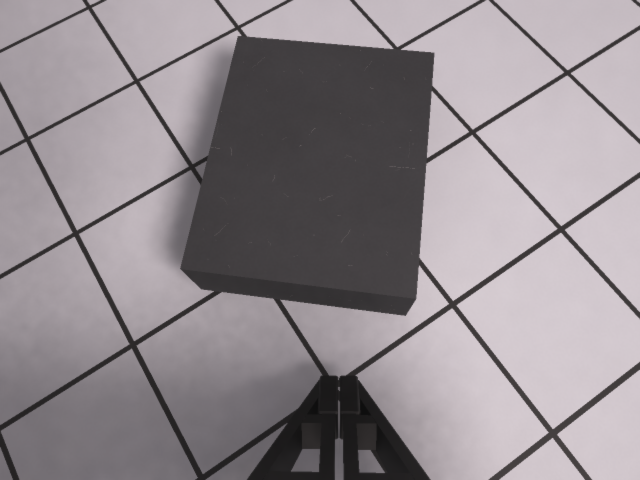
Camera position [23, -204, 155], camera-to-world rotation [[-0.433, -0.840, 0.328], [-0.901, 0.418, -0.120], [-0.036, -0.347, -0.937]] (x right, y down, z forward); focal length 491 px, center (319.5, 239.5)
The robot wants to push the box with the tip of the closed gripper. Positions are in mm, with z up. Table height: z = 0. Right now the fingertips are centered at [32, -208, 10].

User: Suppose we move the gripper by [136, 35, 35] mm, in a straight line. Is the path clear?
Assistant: No.
